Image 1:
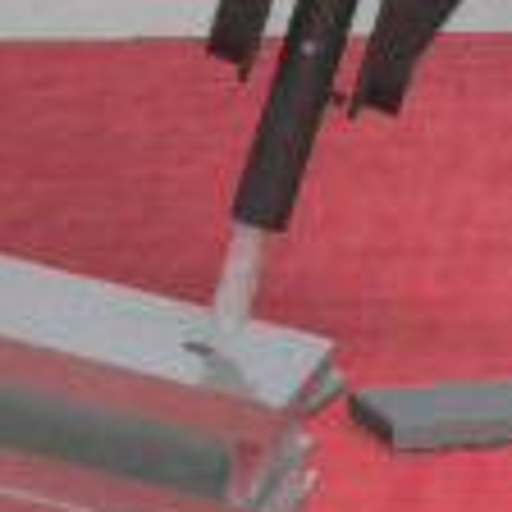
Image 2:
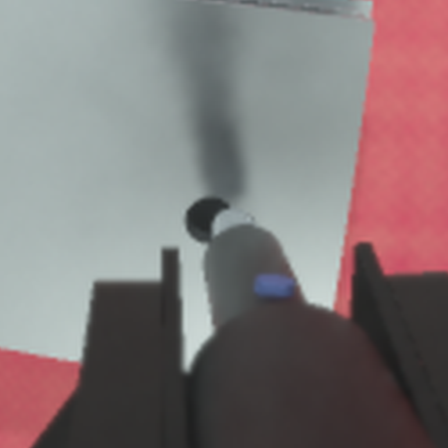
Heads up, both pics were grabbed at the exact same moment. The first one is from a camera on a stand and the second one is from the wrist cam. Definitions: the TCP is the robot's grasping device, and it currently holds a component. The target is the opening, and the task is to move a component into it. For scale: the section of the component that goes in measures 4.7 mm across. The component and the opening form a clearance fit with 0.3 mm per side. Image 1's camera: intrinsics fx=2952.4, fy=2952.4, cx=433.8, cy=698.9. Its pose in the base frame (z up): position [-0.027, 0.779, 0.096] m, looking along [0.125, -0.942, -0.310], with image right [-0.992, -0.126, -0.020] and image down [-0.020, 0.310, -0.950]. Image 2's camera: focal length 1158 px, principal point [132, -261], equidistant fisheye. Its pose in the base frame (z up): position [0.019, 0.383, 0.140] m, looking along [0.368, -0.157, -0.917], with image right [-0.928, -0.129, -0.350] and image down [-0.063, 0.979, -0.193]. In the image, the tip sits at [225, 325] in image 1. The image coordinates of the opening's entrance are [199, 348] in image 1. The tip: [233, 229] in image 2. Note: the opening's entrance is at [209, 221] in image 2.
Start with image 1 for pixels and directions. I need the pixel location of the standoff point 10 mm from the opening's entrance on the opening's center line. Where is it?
[215, 273]
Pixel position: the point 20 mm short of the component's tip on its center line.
[272, 176]
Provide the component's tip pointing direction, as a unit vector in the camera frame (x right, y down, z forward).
[-0.32, 0.90, 0.31]
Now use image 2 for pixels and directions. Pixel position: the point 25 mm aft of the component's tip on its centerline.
[254, 298]
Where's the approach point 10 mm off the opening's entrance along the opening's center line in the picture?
[204, 244]
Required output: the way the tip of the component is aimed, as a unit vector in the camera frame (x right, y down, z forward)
[0.02, 0.19, 0.98]
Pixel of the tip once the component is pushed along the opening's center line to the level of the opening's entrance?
[234, 221]
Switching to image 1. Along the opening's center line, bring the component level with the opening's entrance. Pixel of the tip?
[219, 353]
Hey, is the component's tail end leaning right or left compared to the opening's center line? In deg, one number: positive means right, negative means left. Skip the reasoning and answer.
6
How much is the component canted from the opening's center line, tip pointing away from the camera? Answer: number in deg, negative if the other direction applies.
-1
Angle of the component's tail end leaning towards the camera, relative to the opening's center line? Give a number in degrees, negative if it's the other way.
-1
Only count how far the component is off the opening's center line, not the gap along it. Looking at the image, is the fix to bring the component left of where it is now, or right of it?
The fix is to bring it left.
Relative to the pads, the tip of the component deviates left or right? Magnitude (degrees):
0 degrees
